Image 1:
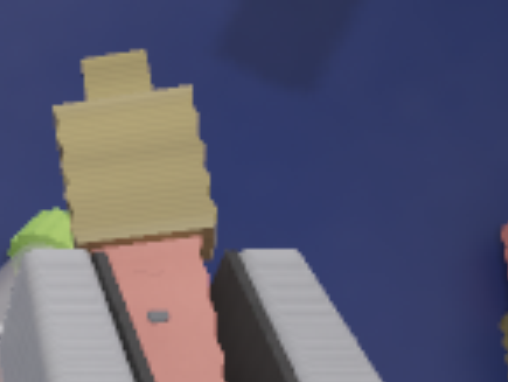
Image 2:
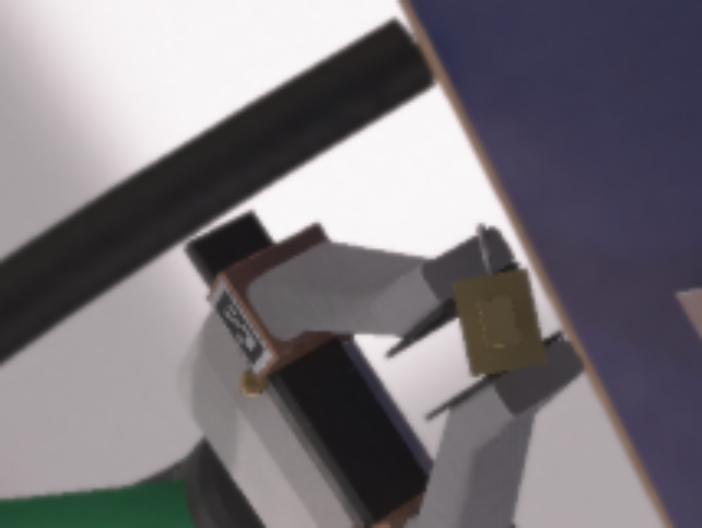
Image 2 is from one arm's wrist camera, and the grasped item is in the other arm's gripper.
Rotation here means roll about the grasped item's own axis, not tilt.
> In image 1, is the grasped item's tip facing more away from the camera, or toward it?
Away

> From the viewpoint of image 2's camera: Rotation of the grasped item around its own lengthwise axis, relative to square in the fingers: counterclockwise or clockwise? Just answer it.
Clockwise
